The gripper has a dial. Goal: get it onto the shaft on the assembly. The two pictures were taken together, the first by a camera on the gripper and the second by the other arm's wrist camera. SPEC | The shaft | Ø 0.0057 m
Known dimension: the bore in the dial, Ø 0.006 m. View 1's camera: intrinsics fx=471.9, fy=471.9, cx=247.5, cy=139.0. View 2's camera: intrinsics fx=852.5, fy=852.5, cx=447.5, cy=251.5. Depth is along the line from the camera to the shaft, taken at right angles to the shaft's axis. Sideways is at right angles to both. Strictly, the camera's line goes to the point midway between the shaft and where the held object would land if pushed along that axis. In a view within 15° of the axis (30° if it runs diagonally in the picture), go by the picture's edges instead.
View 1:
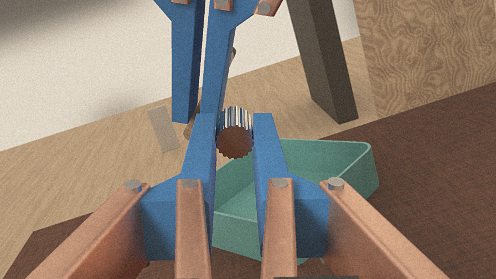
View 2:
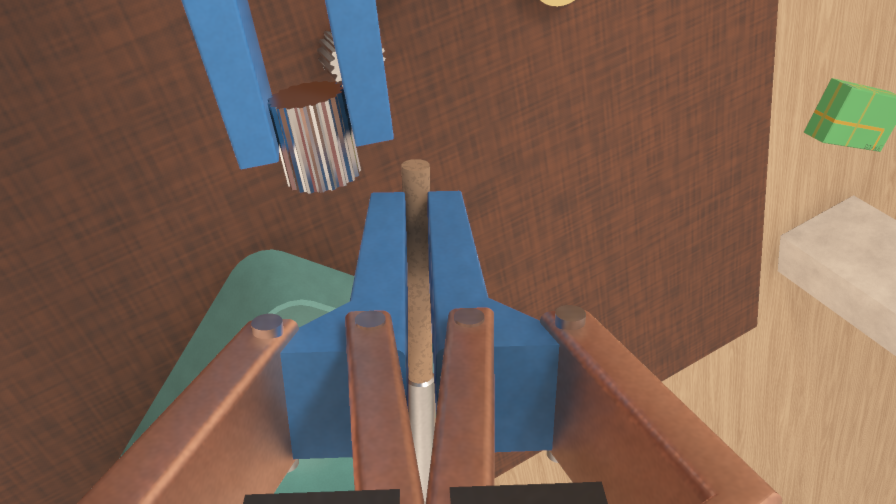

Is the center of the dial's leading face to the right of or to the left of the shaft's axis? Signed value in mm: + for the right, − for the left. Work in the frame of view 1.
14.4
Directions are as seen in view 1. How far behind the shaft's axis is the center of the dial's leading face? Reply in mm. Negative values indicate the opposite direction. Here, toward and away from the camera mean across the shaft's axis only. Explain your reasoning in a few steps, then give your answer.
View 1: leading end at (234, 122), shaft at (190, 134)
View 2: leading end at (324, 176), shaft at (415, 164)
Let g be the gap along the axis, d the offset away from view 1's camera, and s the offset to the right in view 1
s ≈ 14.4 mm
In view 1 it looks -11.6 mm out along the axis: 0.49 g + 0.87 d - 0.07 s = -11.6
In view 2 it looks -1.9 mm out along the axis: 0.91 g + 0.39 d + 0.1 s = -1.9
Solving: g = 2.0 mm, d = -13.3 mm
Final answer: -13.3
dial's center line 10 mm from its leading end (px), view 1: (234, 134)
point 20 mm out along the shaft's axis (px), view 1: (178, 158)
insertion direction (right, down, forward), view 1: [0.11, -0.45, 0.88]
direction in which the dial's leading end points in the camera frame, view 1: [-0.03, -0.47, 0.88]
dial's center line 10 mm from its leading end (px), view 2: (312, 127)
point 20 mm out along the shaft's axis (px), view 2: (413, 67)
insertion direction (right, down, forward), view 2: [0.00, 0.87, 0.50]
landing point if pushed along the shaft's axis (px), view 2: (325, 187)
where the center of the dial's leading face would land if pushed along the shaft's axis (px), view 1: (235, 120)
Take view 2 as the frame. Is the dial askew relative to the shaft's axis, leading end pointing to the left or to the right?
right
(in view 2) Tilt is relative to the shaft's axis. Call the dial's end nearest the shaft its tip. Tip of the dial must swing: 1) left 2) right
1
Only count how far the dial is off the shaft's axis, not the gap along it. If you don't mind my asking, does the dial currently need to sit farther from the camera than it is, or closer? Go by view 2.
farther
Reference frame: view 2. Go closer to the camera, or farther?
Farther.
